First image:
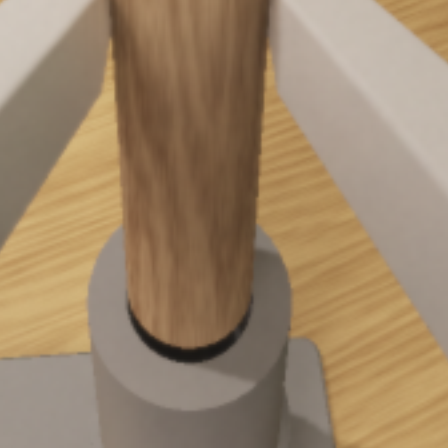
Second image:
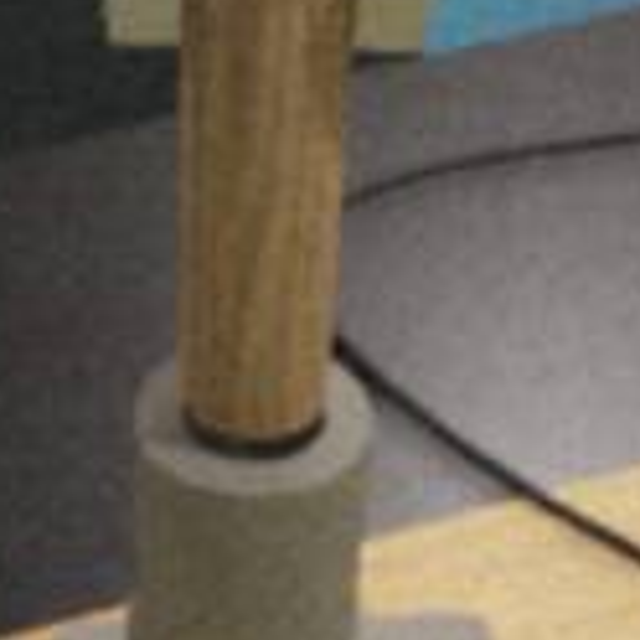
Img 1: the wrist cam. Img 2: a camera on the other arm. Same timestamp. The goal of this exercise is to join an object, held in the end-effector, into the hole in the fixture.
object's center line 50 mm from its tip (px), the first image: (189, 107)
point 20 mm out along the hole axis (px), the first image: (189, 231)
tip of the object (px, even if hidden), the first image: (189, 286)
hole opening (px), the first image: (189, 294)
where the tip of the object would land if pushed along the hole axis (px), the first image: (189, 294)

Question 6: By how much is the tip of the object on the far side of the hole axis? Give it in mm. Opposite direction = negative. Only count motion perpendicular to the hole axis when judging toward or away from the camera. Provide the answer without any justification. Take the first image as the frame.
0.0

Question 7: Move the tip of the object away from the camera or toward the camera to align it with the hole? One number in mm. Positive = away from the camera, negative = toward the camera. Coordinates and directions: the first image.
0.0
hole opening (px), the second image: (253, 414)
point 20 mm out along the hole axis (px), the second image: (257, 308)
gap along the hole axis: 2.7 mm
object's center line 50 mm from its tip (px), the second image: (263, 113)
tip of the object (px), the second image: (254, 400)
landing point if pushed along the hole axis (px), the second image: (253, 414)
